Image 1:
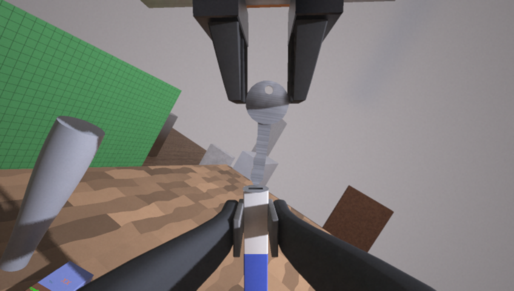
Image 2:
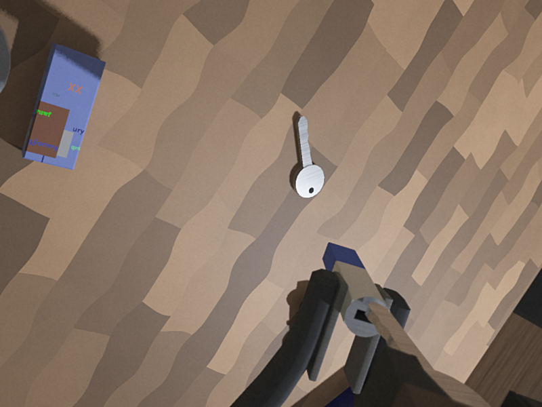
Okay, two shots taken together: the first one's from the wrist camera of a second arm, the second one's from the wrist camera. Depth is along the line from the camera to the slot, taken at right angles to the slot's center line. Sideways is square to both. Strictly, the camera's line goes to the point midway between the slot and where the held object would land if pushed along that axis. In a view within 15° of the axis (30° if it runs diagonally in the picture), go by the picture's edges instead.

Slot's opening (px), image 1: (255, 188)
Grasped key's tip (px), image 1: (255, 184)
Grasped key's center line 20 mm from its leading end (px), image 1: (261, 143)
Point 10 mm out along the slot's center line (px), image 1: (255, 167)
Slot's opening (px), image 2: (366, 317)
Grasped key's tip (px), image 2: (371, 305)
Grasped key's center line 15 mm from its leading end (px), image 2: (393, 336)
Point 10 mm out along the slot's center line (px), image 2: (375, 335)
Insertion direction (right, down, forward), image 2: [0.00, -0.23, 0.97]
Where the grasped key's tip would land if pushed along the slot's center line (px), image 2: (371, 304)
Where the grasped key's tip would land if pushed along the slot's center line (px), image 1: (255, 186)
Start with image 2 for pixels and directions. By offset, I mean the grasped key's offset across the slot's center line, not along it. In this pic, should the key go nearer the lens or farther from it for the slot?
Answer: Farther
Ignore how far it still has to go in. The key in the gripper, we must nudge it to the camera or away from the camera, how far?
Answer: Away from the camera, 3.0 mm.
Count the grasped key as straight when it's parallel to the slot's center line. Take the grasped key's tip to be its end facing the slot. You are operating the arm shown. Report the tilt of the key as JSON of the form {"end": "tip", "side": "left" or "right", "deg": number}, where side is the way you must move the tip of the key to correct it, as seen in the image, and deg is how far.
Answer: {"end": "tip", "side": "right", "deg": 6}
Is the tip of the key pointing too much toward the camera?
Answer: Yes
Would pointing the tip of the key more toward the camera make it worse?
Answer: Yes
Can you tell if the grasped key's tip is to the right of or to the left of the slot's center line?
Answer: Right
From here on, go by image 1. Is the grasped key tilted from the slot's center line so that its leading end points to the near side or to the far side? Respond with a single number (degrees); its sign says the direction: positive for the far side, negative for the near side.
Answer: 0
